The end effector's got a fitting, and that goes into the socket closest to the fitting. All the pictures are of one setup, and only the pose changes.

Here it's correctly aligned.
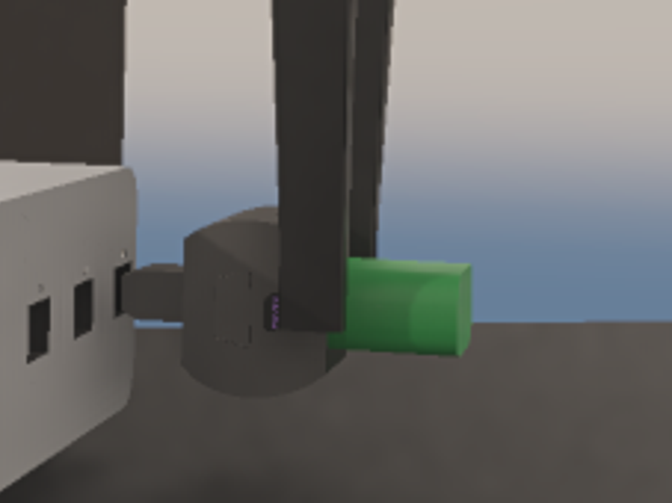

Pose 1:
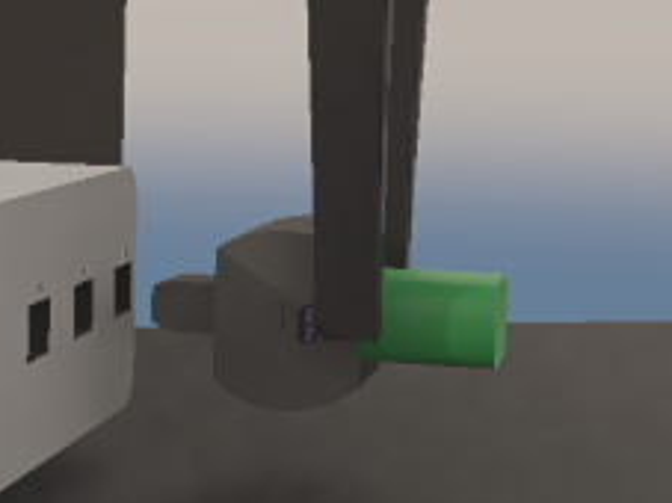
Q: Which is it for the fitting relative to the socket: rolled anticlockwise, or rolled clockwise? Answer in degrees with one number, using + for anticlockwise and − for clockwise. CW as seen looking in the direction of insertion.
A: 0

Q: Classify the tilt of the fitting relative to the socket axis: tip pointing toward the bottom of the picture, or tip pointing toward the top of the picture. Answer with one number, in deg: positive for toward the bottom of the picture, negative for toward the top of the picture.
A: 0

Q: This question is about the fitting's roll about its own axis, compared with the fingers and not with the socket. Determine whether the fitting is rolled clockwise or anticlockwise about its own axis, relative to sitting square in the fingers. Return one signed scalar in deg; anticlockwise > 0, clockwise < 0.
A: +1

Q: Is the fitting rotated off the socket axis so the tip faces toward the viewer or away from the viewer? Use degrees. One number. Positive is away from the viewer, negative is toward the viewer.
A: 0

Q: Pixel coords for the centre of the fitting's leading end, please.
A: [157, 300]

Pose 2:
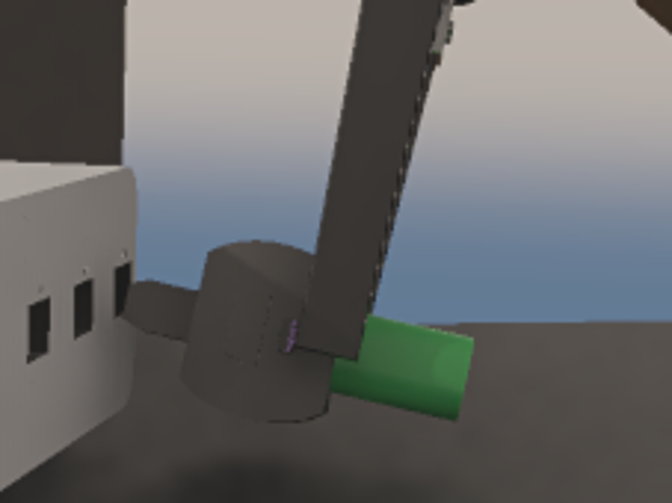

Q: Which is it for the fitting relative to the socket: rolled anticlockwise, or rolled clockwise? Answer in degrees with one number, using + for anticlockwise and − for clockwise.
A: -11

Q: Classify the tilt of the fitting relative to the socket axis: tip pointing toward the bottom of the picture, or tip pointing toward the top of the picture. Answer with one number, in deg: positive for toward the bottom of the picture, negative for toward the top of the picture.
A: -10

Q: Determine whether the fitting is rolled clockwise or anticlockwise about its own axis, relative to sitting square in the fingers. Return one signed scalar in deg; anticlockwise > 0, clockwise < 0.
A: +3

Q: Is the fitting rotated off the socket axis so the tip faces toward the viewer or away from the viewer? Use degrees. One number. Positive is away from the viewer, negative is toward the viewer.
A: -7

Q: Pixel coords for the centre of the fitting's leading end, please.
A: [128, 301]
